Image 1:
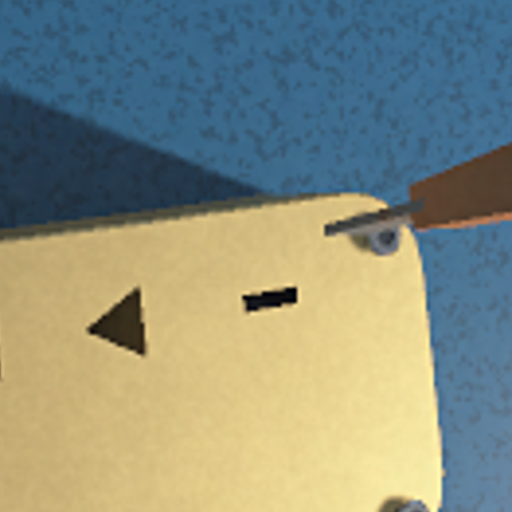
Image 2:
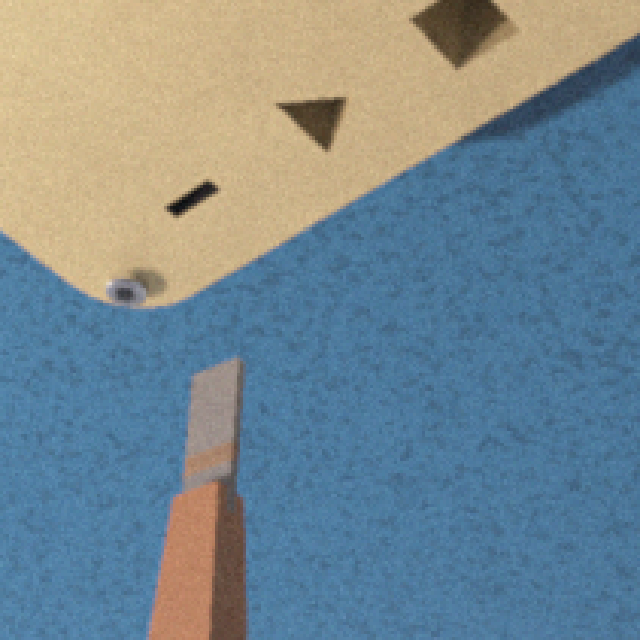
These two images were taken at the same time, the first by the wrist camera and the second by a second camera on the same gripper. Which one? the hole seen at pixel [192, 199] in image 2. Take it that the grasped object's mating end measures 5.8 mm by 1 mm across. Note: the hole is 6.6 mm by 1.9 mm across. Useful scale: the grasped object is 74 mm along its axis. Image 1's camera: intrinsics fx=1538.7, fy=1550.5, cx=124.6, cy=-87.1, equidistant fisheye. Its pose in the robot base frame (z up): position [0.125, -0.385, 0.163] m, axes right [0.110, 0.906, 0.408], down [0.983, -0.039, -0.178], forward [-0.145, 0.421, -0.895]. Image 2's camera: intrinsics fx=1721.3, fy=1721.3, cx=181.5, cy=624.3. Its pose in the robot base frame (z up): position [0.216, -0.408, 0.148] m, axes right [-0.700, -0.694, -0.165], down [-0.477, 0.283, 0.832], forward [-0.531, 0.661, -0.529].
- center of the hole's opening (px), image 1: [270, 299]
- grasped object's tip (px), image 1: [348, 229]
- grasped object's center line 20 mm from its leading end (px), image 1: [469, 197]
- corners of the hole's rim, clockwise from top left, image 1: [242, 295], [296, 286], [298, 303], [244, 313]
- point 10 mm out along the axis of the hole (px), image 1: [319, 303]
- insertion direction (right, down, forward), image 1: [-0.41, 0.18, 0.90]
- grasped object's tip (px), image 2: [218, 368]
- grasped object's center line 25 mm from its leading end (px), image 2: [201, 592]
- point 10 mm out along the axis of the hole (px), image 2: [175, 270]
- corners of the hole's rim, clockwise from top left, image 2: [163, 208], [208, 178], [221, 190], [176, 218]
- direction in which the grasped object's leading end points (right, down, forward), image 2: [0.07, -0.89, 0.45]
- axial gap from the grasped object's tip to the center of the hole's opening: 17.4 mm
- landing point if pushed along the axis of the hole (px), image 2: [244, 242]
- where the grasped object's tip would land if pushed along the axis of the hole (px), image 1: [260, 229]
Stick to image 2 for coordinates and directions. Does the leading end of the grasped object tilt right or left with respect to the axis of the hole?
left
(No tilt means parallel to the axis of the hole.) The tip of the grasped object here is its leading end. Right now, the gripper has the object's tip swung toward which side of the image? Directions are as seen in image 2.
Left
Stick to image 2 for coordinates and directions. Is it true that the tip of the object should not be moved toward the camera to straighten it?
Yes
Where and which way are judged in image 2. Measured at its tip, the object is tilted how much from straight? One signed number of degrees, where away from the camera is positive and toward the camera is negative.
-5°
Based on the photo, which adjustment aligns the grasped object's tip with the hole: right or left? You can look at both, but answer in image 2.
left
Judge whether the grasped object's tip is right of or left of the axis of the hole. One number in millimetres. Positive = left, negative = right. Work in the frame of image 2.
-6.2
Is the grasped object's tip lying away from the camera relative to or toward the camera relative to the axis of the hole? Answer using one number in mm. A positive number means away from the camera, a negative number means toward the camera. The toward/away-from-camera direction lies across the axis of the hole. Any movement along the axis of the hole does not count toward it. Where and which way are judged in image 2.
4.3
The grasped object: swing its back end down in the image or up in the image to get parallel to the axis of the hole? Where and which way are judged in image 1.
down
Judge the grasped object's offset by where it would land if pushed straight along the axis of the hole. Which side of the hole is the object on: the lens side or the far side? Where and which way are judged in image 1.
the lens side
